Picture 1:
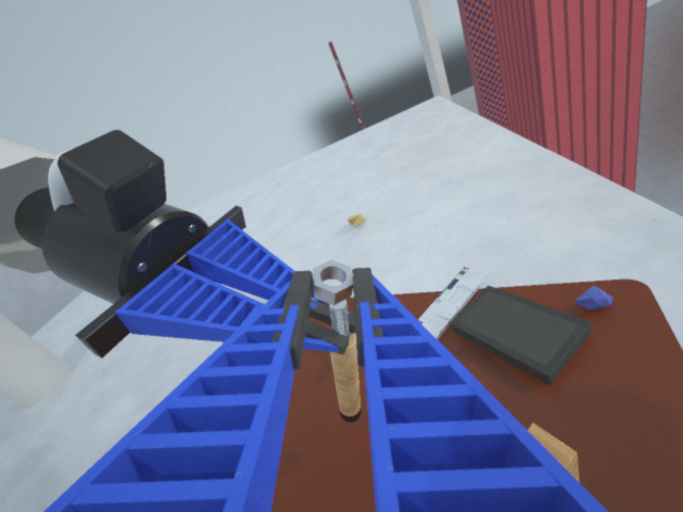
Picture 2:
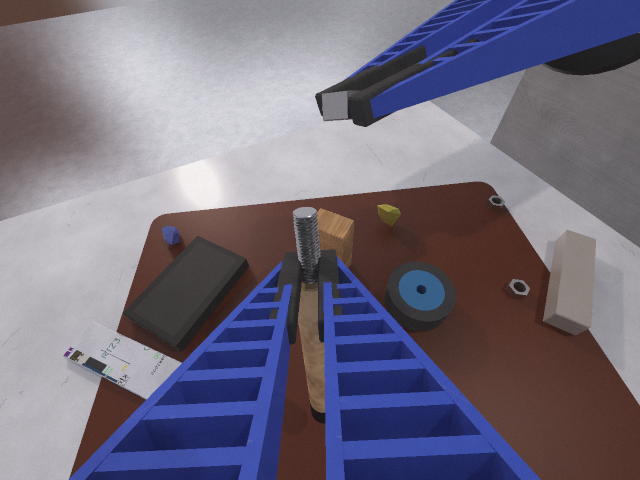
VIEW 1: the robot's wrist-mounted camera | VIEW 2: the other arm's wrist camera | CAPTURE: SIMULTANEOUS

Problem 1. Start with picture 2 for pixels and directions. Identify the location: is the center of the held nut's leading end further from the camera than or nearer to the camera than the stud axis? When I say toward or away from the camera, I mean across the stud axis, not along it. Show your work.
Picture 2: leading end at (345, 119), stud at (304, 211)
Picture 1: leading end at (332, 288), stud at (337, 302)
Let g be the gap along the axis, d the offset away from picture 2's camera, and s the offset to the right in picture 2
s ≈ 13.9 mm
In picture 2 it looks 25.1 mm out along the axis: 0.9 g + 0.42 d - 0.04 s = 25.1
In picture 1 it looks -1.5 mm across the axis (right is positive): 0.87 d - 0.49 s = -1.5
Solving: g = 25.7 mm, d = 6.1 mm
=> further
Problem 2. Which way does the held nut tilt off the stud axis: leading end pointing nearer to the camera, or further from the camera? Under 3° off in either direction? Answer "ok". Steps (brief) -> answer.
If it were straight, the held nut would be seen about 81° from end-on
It's seen about 90° from end-on
Its rear end leans 90 - 81 = 9° further from the camera, so its leading end points nearer to the camera
=> nearer
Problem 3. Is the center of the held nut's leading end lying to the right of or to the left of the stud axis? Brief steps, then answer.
Leading end at (345, 119), stud at (304, 211)
Gap along the axis ≈ 25.3 mm
Pushed straight on, it lands at (347, 201)
Its miss has a component of 42.9 px to the right
Scale that way ≈ 3.08 px/mm
Offset = 42.9 / 3.08 = 13.9 mm
=> right
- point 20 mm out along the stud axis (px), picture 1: (334, 269)
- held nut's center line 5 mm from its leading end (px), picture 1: (332, 279)
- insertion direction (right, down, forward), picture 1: [0.06, 0.75, 0.66]
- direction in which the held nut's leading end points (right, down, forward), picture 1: [-0.09, 0.71, 0.70]
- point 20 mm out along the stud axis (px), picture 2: (298, 147)
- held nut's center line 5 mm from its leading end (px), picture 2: (345, 100)
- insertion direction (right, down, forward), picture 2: [0.06, 0.85, 0.52]
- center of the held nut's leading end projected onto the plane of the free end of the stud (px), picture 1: (337, 331)
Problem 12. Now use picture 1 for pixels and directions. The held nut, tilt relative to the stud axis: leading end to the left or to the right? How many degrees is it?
left, 8°
